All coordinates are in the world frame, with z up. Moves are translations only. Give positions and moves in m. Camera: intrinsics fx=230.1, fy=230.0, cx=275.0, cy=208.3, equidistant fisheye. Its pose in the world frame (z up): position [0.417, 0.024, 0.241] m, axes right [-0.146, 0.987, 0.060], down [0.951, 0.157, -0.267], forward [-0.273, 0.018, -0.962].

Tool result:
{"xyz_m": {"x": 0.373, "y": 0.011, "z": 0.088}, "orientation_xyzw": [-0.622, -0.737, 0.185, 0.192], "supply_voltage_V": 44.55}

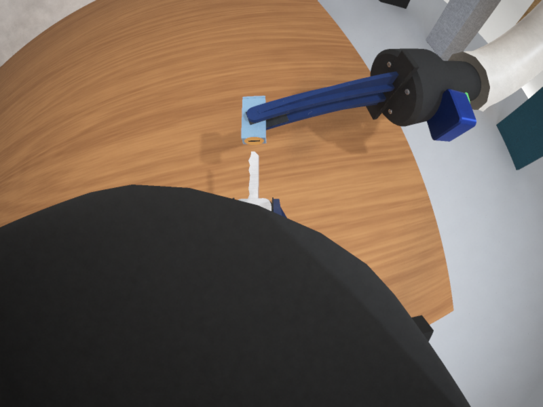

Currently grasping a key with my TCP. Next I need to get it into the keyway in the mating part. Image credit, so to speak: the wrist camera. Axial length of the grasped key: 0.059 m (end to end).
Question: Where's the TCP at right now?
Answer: {"x": 0.373, "y": 0.011, "z": 0.088}
